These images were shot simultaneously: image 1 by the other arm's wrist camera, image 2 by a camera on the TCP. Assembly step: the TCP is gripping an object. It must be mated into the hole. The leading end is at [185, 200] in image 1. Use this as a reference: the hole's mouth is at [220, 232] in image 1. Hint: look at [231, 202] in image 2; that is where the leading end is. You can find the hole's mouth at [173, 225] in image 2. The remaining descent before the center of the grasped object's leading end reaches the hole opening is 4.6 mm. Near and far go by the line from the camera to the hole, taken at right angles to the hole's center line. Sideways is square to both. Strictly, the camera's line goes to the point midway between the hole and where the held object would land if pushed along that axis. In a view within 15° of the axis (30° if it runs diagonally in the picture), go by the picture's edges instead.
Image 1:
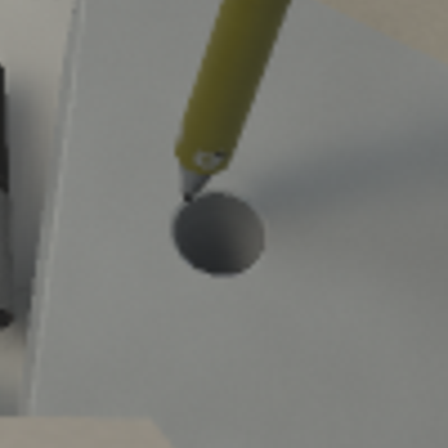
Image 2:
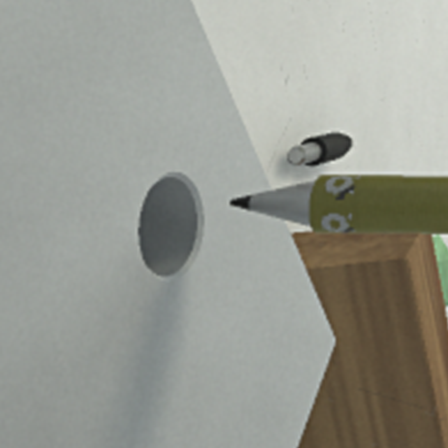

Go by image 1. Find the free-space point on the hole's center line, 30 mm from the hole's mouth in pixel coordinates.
[258, 133]
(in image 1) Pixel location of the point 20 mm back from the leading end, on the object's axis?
[215, 117]
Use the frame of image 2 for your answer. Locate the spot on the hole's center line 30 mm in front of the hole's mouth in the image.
[399, 200]
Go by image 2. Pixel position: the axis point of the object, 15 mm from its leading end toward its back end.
[340, 203]
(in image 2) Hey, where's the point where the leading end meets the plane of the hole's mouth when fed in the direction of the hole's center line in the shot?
[198, 206]
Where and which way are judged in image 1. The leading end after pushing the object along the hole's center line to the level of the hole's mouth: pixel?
[180, 214]
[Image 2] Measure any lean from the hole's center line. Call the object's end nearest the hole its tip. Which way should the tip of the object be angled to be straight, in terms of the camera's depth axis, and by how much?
Away from the camera, 3°
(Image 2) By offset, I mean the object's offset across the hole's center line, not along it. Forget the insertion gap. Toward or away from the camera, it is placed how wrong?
Too far away from the camera
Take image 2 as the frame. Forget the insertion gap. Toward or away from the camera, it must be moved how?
Toward the camera
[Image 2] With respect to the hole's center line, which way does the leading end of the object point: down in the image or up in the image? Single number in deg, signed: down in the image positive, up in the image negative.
-7
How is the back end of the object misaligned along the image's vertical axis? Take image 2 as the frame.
Tilted down
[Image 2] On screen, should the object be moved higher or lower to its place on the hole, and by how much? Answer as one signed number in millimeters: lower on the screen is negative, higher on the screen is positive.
-2.2 mm
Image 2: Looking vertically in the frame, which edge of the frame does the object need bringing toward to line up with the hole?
The bottom edge
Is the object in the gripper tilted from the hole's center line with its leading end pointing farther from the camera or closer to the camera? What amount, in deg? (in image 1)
8° closer
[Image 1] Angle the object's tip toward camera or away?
away
